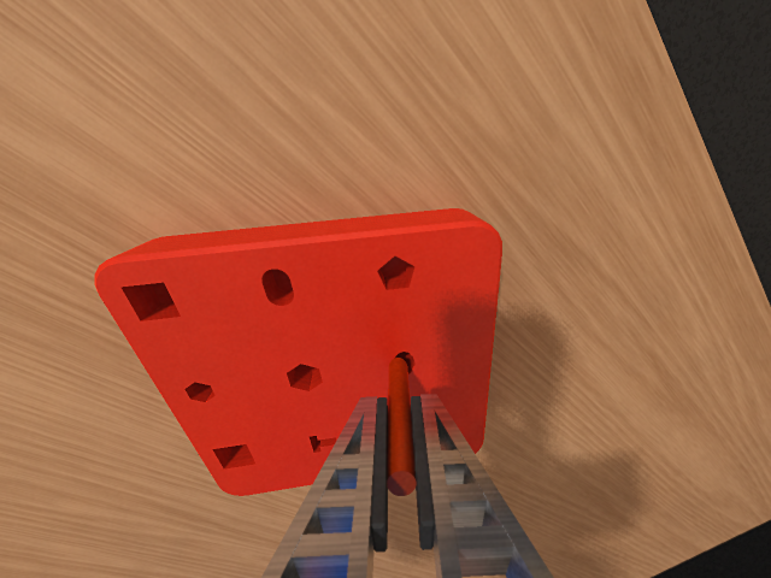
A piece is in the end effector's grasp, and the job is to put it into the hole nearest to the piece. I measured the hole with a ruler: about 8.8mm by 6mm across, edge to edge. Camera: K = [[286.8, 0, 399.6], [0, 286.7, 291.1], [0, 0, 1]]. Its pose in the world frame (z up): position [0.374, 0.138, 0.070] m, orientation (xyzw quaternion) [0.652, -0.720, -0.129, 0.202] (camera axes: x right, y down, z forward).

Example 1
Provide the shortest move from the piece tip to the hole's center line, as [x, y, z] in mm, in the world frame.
[1.1, -1.9, 0.0]
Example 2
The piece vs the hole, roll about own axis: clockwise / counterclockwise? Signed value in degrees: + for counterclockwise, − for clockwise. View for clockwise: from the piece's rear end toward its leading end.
-2
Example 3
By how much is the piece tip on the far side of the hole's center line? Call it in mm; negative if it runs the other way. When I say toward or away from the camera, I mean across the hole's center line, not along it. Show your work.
Leading end at (398, 368), hole at (404, 364)
Gap along the axis ≈ 0.4 mm
Pushed straight in, it lands at (397, 367)
Its miss has a component of 2.5 px away from the camera
Scale that way ≈ 2.6 px/mm
Offset = 2.5 / 2.6 = 1.0 mm
So: 1.0
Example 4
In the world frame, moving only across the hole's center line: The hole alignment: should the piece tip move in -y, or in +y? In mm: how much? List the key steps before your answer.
Move right ≈ 1.9 mm, along [0.07, -1.00, 0.00]
Move away from the camera ≈ -0.9 mm, along [-1.00, -0.07, 0.00]
y: 1.9 × -1.0 + -0.9 × -0.07 = -1.8 mm
So: -y, 1.8 mm
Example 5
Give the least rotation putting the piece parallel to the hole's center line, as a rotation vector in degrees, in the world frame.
[5, 0, 0]
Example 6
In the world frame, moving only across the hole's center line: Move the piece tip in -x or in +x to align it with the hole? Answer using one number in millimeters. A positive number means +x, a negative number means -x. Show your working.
Move right ≈ 1.9 mm, along [0.07, -1.00, 0.00]
Move away from the camera ≈ -0.9 mm, along [-1.00, -0.07, 0.00]
x: 1.9 × 0.07 + -0.9 × -1.0 = 1.0 mm
So: 1.0
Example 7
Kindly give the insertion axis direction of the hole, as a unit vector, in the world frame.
[0.00, 0.00, -1.00]
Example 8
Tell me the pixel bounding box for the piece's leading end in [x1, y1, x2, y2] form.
[388, 357, 407, 379]
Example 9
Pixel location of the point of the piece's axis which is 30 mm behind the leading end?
(401, 472)
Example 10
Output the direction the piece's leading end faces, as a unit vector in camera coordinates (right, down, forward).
[-0.03, -0.46, 0.89]
